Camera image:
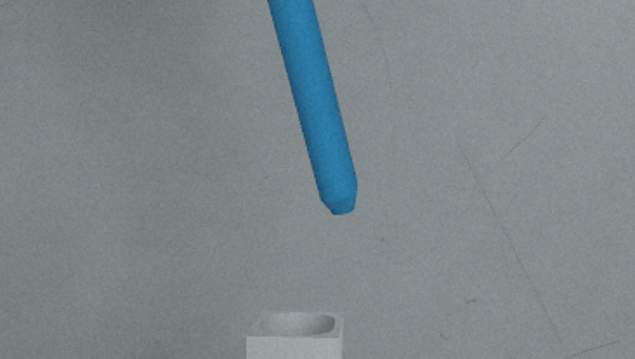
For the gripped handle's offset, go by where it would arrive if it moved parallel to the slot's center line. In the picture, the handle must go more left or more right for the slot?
More left
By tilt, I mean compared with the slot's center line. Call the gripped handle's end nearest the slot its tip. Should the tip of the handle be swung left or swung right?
It should be swung left.
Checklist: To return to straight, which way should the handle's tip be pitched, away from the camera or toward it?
The tip should be pitched 12° toward the camera.
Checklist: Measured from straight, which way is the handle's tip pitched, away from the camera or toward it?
The tip is pitched 12° away from the camera.
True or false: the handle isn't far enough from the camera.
False
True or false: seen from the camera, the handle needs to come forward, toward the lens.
True
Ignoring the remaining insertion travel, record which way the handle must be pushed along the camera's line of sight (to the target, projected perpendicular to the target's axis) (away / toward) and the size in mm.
Toward, 18.8 mm
